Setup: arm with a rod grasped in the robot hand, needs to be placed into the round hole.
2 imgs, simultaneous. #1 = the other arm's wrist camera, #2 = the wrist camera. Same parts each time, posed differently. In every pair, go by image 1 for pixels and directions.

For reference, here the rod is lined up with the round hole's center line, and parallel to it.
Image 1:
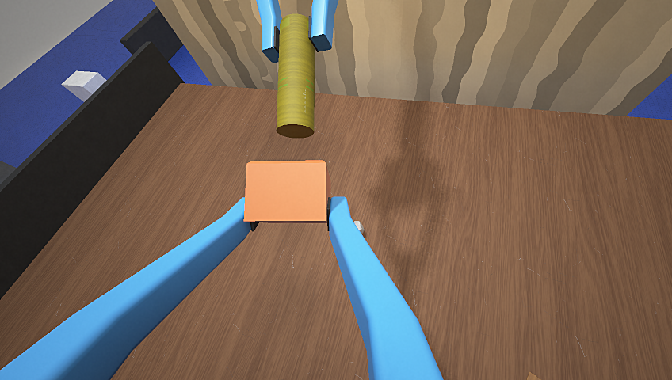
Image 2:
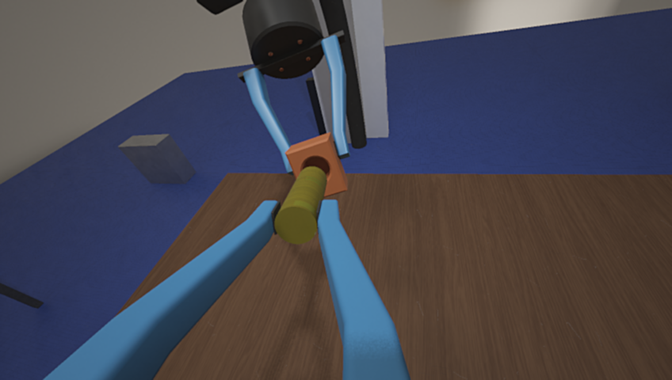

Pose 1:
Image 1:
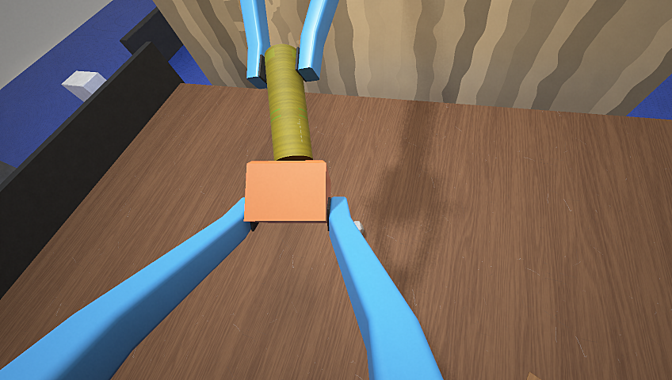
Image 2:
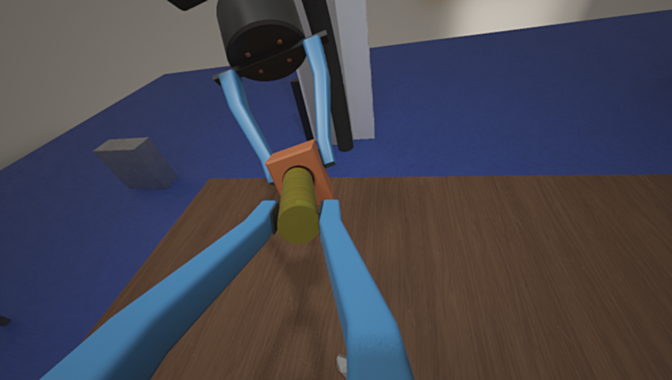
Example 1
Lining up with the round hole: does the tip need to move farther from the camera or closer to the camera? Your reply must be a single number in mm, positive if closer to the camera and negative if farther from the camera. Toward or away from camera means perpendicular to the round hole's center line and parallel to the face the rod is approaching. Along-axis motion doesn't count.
-2
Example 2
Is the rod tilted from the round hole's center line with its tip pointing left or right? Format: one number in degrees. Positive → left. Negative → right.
-7
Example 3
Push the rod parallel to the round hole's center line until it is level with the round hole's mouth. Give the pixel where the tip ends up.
(293, 169)

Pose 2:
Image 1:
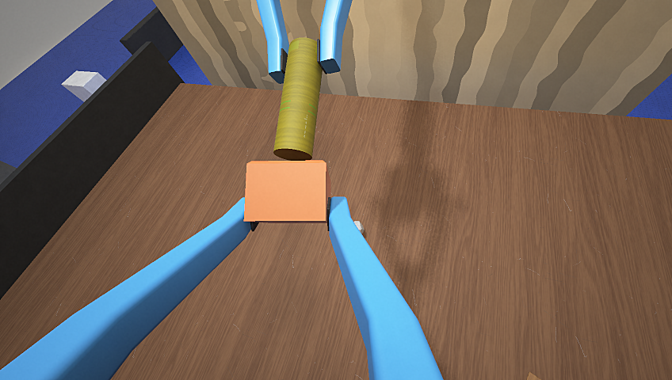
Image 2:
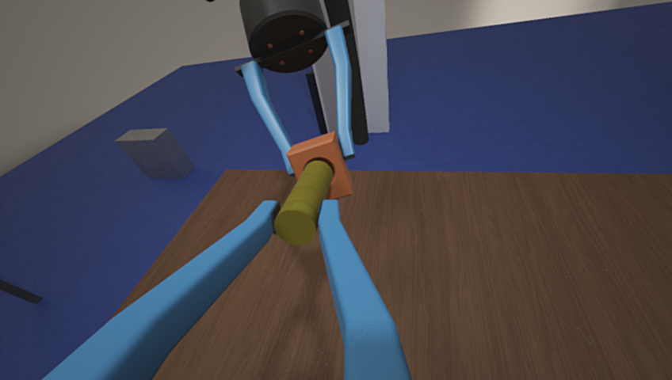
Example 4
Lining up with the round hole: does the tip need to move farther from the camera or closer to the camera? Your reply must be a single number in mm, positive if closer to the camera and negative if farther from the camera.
-2
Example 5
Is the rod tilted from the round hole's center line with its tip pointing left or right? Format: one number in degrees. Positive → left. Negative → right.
6
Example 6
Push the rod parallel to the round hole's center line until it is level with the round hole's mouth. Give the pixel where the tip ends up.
(292, 169)

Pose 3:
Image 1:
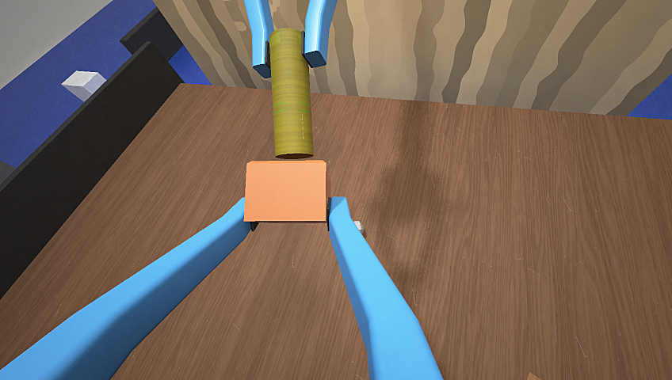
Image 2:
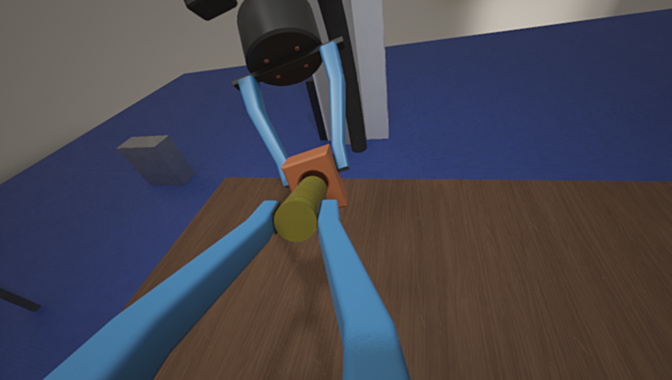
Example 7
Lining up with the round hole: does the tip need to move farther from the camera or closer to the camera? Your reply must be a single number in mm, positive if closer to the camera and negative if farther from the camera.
0
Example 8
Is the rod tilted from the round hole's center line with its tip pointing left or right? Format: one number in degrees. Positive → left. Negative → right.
-4
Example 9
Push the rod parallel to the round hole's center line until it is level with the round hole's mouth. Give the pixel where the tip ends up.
(294, 170)

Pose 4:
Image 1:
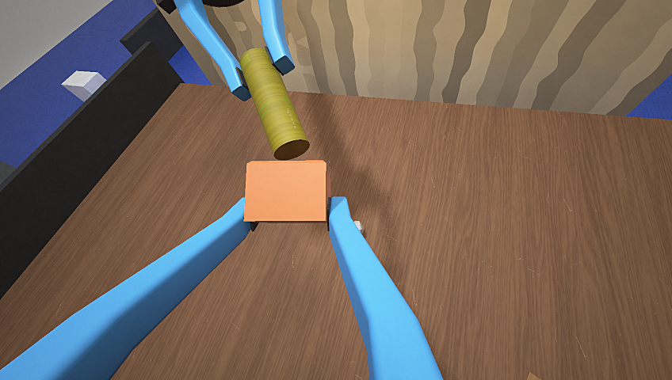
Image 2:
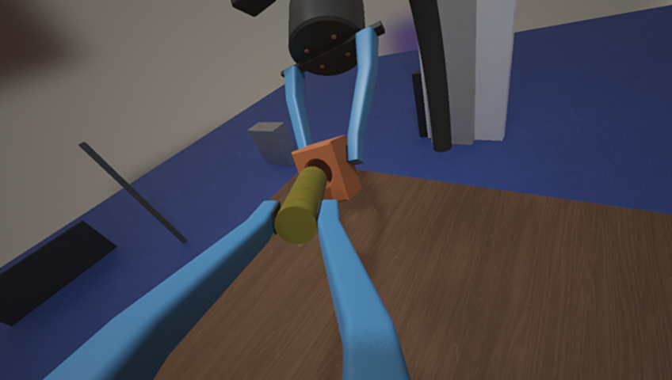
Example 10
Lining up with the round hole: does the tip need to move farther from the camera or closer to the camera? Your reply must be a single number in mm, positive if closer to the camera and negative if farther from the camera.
2
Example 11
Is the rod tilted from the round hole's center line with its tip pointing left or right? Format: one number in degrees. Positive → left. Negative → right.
-21
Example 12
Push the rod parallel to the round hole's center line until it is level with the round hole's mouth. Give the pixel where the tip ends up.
(291, 170)

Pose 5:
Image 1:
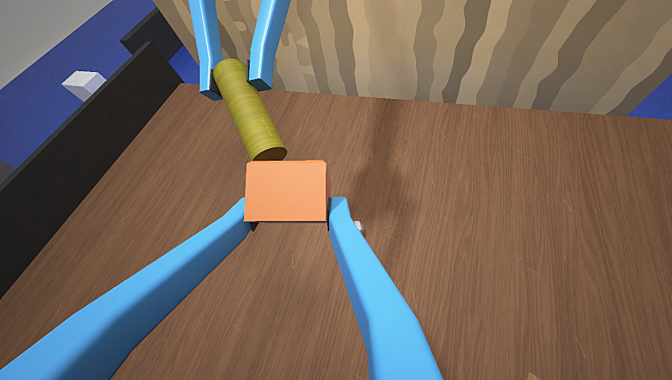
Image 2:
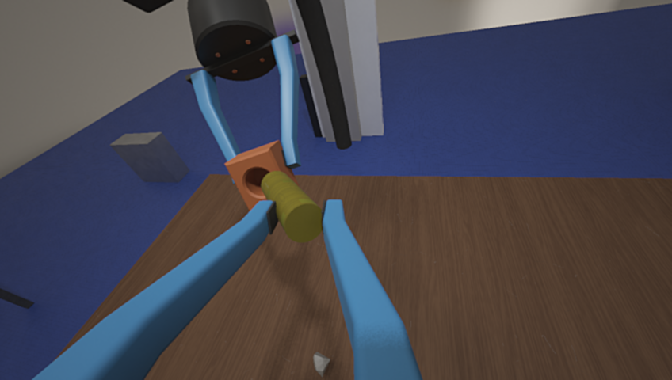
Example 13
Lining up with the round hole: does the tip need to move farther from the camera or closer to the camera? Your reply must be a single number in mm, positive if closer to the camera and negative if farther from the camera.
8
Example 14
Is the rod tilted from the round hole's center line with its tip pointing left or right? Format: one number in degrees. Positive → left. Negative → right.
-24
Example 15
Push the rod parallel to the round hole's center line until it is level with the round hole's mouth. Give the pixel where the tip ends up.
(269, 171)
